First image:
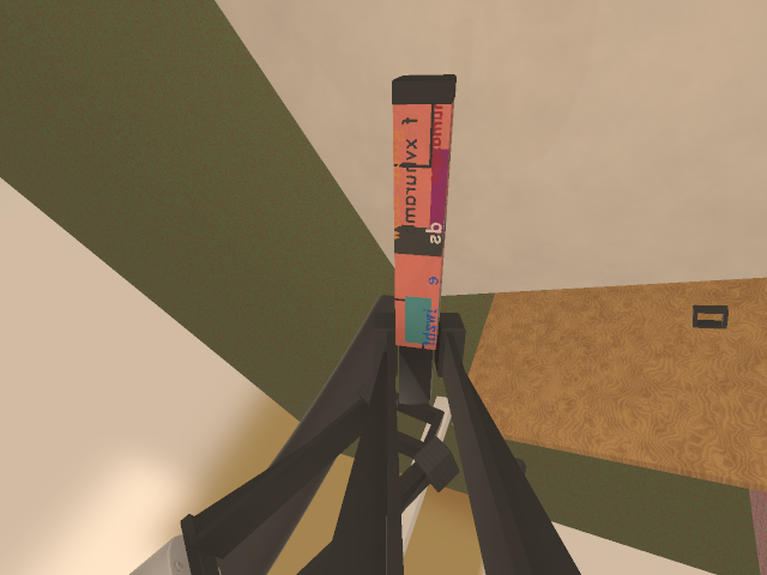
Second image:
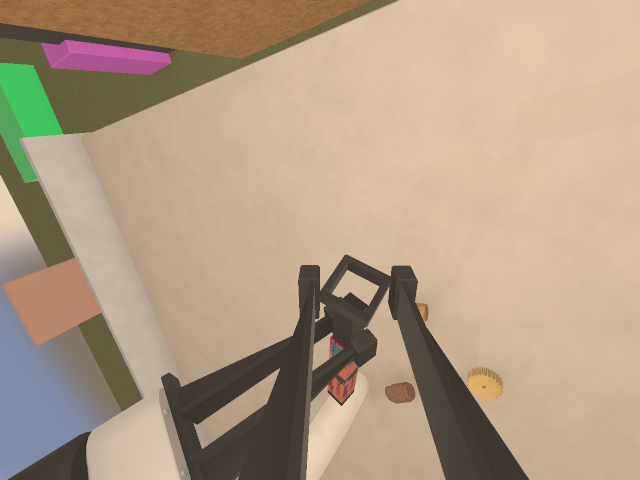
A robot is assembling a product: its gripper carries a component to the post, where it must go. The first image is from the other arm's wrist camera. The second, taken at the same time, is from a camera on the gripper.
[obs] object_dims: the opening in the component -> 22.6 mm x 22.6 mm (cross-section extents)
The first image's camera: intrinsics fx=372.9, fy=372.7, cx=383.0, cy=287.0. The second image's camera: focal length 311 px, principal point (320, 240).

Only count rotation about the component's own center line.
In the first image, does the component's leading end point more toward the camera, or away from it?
toward
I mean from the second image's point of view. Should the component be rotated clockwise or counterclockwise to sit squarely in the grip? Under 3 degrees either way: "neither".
counterclockwise
